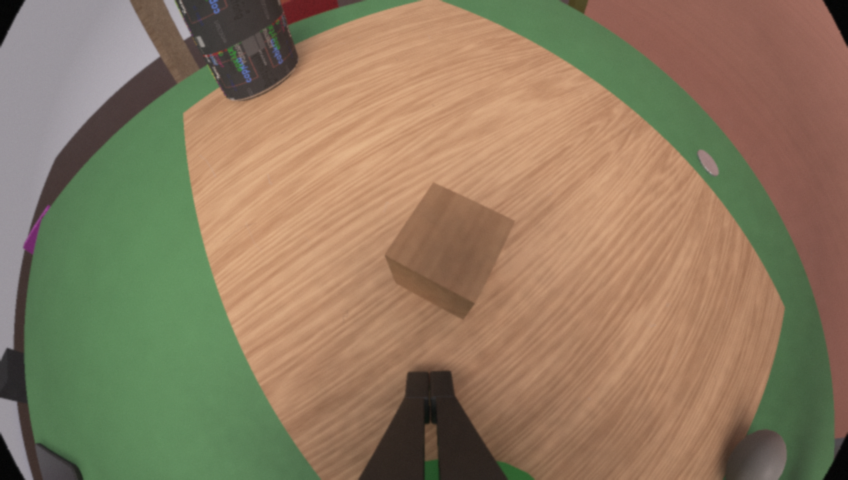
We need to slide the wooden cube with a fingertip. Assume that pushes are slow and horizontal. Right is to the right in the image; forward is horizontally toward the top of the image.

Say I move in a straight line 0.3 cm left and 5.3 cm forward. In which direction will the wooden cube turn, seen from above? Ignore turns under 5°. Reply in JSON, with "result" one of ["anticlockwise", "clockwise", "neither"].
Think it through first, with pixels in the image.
The push goes from [429, 384] to [421, 243].
In the image, it goes mostly up.
The center of mass is at [449, 255]. Projected to the push's height, it's at [447, 265].
The push's line passes left of the center of mass.
Pushing up, left of the center of mass, turns it clockwise.
Answer: {"result": "clockwise"}
